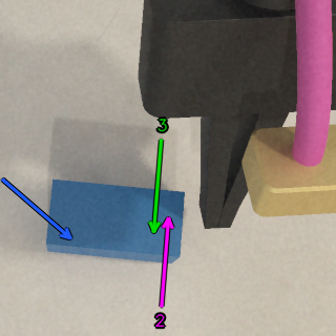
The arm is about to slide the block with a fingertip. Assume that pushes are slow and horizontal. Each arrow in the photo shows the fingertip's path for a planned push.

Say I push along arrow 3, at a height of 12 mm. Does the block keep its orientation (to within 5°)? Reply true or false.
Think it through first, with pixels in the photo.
The push goes from (161, 140) to (153, 231).
In the photo, it goes mostly down.
The center of mass is at (113, 222).
The push's line passes right of the center of mass.
Pushing down, right of the center of mass, turns it clockwise.
Answer: false
